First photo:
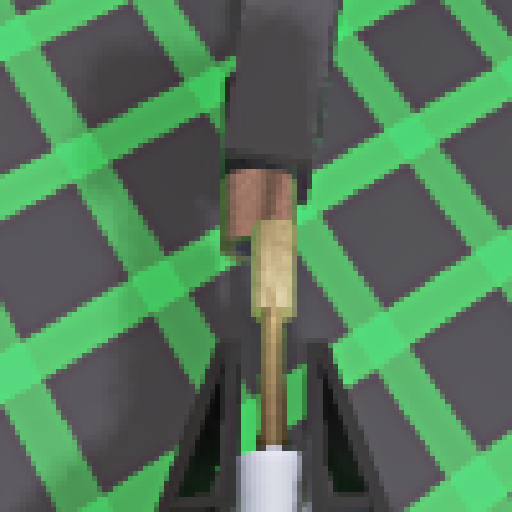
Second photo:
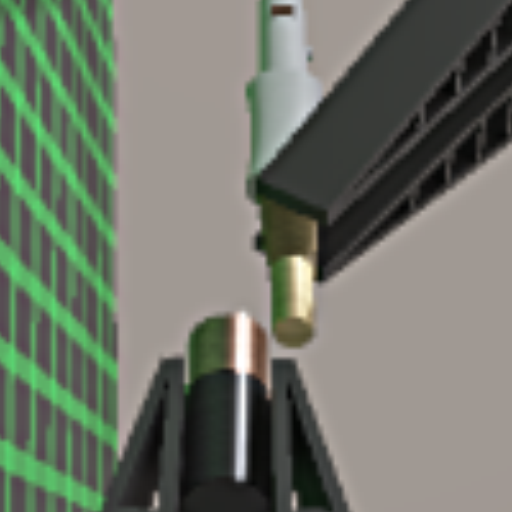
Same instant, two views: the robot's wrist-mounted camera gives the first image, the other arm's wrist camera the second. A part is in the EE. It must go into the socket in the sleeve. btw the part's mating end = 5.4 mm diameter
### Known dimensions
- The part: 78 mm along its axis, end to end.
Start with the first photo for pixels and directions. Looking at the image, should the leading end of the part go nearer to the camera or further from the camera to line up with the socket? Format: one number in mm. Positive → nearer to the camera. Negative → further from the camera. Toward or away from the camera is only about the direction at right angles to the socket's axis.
-8.0

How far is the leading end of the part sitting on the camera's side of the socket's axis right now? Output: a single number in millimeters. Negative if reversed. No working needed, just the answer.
8.0
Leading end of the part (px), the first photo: [272, 226]
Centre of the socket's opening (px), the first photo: [257, 249]
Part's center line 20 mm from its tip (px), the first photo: [272, 393]
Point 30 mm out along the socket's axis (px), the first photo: [256, 501]
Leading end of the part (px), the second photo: [293, 333]
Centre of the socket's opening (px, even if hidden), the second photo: [228, 344]
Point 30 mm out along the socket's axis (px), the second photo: [231, 188]
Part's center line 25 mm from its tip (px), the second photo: [288, 200]
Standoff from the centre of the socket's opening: 0.2 mm
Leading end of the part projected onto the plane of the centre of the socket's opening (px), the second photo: [293, 334]
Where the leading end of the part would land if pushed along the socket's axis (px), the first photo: [272, 225]
